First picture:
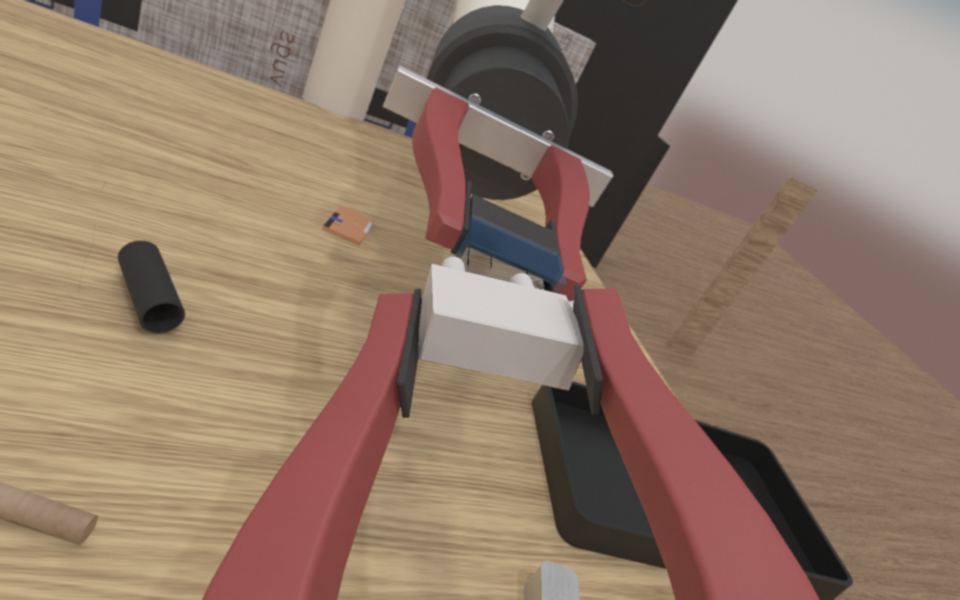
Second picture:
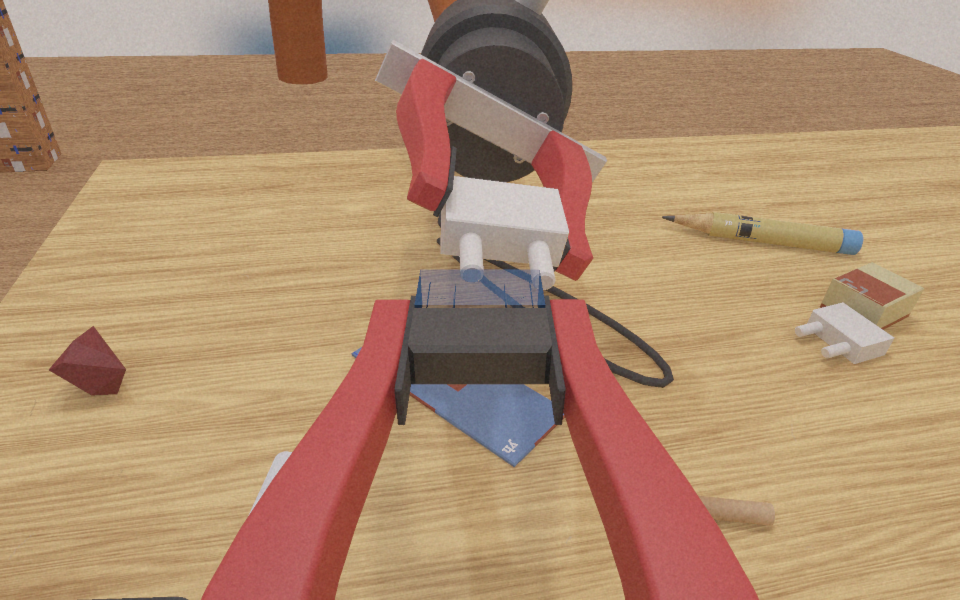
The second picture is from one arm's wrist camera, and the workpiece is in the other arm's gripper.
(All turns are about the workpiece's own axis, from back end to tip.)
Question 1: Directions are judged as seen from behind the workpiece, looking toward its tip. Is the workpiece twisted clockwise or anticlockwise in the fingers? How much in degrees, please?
clockwise, 19°
